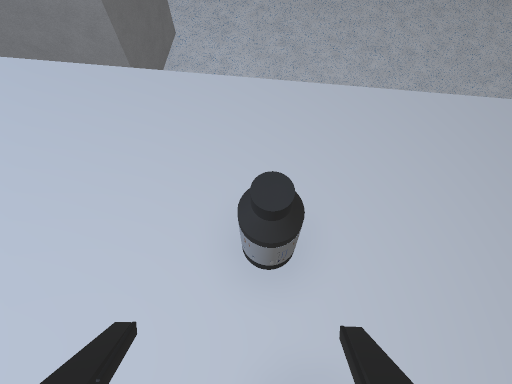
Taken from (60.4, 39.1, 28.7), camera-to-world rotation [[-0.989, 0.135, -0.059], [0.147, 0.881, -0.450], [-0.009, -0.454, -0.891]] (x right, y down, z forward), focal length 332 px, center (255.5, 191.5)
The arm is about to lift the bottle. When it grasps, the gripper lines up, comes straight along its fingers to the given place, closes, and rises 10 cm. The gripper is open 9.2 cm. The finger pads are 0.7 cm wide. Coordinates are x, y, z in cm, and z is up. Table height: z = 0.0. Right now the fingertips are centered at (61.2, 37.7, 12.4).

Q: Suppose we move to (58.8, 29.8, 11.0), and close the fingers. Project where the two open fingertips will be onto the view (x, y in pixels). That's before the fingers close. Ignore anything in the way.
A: (186, 184) and (338, 186)

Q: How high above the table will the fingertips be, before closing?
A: 11.0 cm

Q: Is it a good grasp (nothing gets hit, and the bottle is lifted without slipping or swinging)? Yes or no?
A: No

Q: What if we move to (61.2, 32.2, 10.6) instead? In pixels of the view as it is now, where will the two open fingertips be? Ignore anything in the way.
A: (148, 229) and (307, 231)

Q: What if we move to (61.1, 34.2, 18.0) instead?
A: (88, 208) and (350, 211)
